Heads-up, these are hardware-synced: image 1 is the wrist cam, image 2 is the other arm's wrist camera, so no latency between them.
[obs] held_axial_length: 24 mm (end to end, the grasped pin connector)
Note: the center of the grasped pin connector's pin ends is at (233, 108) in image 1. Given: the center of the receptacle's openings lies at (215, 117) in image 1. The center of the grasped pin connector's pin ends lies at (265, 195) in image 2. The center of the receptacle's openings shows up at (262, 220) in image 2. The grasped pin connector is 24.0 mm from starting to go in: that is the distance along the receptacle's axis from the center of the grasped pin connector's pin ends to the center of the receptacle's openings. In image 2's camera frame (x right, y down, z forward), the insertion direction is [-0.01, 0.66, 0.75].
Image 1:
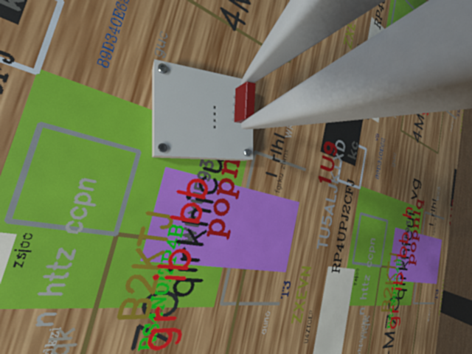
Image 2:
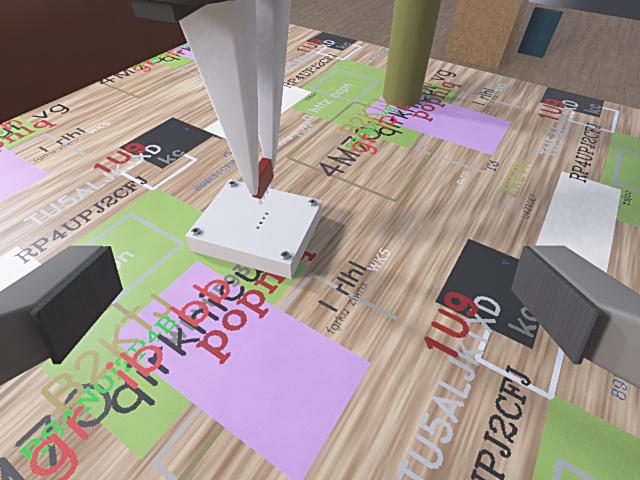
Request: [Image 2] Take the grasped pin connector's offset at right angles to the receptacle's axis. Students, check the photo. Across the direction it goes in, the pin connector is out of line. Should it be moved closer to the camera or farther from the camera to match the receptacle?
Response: Farther

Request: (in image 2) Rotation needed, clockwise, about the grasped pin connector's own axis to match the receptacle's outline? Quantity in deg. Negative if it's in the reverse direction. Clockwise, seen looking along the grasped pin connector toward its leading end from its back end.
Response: 0

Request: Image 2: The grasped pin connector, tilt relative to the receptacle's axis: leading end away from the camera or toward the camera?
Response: away

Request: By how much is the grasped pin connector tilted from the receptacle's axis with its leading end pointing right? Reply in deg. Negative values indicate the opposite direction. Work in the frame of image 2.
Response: 3

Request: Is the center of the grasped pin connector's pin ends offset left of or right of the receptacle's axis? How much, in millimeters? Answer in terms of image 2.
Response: right, 4.2 mm

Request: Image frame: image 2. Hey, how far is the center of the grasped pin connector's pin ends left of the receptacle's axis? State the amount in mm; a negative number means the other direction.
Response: -4.2
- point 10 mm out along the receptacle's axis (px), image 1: (219, 113)
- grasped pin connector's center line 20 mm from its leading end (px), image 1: (247, 102)
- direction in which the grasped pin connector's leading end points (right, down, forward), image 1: [-0.43, -0.10, 0.90]
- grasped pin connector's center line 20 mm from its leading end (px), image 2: (260, 173)
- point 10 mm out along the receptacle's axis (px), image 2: (261, 210)
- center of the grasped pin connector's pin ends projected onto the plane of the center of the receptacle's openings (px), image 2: (268, 221)
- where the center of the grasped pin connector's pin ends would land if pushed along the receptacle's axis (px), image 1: (220, 117)

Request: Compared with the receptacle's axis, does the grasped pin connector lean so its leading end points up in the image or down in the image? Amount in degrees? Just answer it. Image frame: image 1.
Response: up, 6°

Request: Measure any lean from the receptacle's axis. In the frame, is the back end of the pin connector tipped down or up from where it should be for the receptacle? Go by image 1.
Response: down
